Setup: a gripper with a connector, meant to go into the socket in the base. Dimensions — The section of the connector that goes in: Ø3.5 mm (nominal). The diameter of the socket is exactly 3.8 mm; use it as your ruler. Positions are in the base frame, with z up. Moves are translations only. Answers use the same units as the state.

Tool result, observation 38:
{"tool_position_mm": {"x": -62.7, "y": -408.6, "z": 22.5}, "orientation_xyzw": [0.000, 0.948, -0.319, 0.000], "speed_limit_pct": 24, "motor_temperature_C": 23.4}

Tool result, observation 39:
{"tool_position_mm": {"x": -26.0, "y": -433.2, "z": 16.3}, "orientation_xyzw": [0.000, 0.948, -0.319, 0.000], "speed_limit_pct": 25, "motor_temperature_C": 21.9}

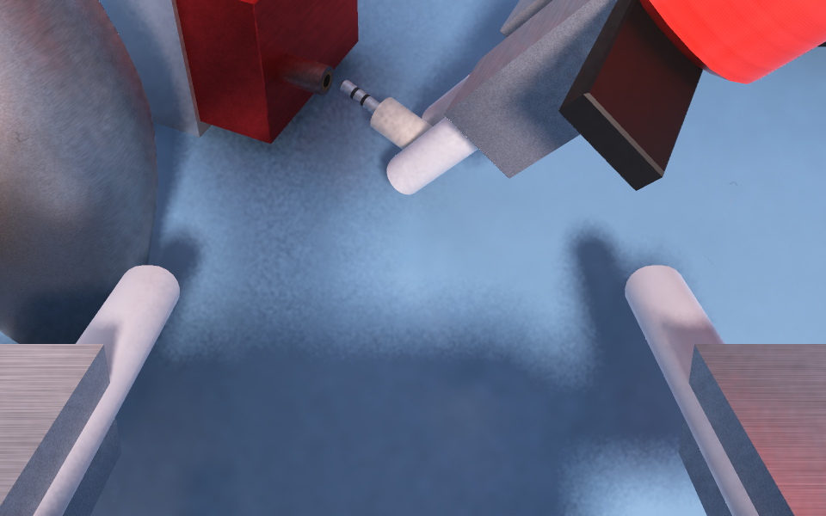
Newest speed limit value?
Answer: 25%

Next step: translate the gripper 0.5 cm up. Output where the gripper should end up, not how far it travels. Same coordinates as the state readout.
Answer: {"x": -26.0, "y": -433.2, "z": 21.3}

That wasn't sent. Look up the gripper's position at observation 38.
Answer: {"x": -62.7, "y": -408.6, "z": 22.5}
